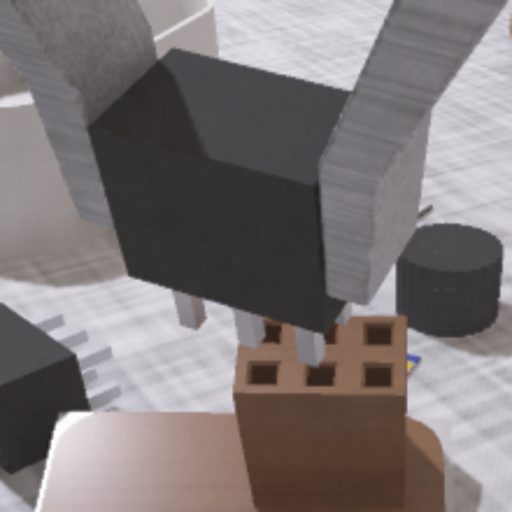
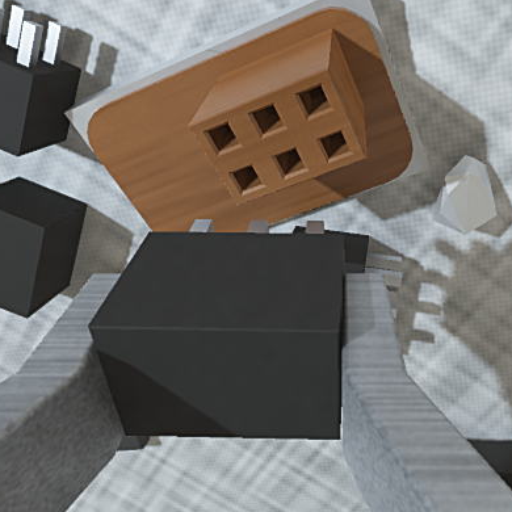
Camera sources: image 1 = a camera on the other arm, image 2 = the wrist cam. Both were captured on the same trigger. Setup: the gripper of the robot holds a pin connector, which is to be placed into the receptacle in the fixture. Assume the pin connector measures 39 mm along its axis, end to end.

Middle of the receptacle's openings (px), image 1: [322, 353]
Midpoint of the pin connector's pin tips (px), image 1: [266, 319]
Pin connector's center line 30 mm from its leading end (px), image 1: [245, 167]
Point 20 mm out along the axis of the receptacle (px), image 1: [316, 276]
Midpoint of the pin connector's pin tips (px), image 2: [262, 250]
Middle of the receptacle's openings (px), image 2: [279, 142]
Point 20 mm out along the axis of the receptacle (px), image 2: [268, 183]
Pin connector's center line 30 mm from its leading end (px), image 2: [234, 347]
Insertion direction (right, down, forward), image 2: [0.00, -0.55, 0.83]
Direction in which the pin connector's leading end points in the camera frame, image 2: [0.02, -0.52, 0.85]
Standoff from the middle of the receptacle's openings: 0.0217 m
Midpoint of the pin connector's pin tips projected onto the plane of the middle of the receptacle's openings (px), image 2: [274, 200]
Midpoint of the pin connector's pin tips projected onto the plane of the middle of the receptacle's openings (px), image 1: [278, 401]
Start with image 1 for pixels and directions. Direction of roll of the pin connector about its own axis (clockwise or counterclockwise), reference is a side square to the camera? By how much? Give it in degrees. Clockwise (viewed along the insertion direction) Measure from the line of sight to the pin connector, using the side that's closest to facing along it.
Clockwise, 31.9°
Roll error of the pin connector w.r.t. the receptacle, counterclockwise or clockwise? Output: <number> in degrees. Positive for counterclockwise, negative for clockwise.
-22.3
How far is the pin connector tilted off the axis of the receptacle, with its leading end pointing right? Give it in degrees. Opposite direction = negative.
0.1
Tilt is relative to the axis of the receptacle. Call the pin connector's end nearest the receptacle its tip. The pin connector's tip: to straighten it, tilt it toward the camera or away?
Away, by 2.4°.
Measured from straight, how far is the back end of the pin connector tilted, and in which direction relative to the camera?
2.4°, away from the camera
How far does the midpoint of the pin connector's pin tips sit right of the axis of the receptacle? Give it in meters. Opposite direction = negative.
-0.0101
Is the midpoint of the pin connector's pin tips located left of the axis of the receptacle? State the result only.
Yes
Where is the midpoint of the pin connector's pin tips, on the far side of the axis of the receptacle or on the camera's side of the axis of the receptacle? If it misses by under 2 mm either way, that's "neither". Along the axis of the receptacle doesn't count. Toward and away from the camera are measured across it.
Camera's side
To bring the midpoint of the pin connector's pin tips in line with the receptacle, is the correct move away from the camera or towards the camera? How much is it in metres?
Away, 0.0126 m
